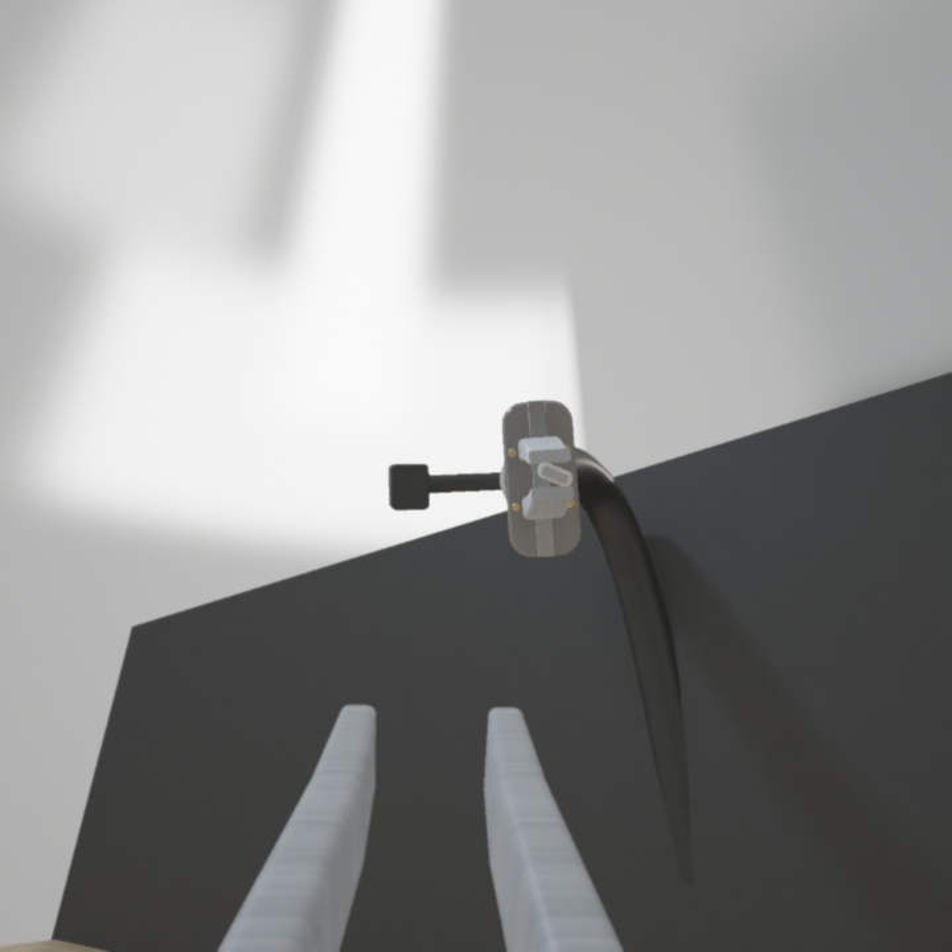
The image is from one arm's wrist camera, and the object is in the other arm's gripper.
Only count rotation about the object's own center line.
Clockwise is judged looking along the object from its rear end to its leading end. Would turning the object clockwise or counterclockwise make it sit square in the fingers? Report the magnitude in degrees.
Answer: clockwise, 27°
